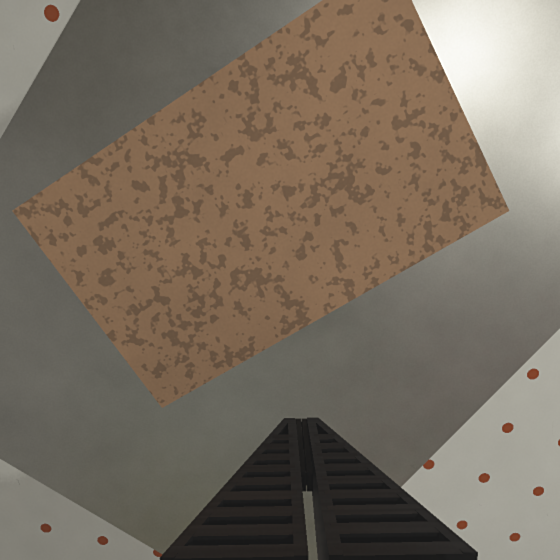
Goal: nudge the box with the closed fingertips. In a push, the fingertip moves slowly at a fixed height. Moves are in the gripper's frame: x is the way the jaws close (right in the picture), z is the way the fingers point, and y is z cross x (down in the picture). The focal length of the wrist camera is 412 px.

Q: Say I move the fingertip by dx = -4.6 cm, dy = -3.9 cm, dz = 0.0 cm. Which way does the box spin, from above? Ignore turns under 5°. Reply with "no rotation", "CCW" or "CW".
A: CW

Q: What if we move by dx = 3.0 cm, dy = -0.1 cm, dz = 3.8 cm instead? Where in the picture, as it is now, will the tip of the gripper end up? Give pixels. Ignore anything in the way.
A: [365, 371]

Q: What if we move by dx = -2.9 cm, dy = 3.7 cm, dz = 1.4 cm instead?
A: [229, 488]
